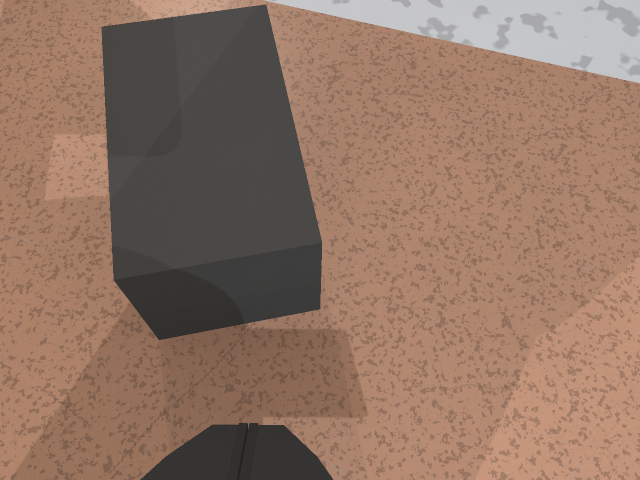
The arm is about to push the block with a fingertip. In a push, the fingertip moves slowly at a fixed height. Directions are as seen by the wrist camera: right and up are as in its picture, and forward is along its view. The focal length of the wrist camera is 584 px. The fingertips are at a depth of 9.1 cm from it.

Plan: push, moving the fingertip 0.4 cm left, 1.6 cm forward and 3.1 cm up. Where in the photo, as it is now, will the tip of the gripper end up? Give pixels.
(236, 249)

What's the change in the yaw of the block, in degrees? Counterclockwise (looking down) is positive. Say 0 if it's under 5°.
0
